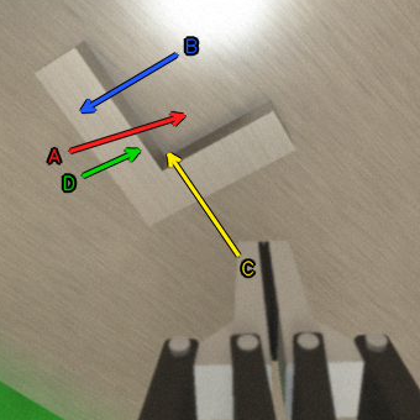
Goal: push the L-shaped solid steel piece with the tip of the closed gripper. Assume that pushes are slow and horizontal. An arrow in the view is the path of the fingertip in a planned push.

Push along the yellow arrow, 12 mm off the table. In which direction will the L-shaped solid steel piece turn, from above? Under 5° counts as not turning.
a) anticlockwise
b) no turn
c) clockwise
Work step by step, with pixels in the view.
The push goes from (238, 254) to (169, 154).
In the view, it goes mostly up.
The center of mass is at (162, 144).
The push's line passes through the center of mass.
Pushing up, through the center of mass, slides it with almost no turn.
Answer: b
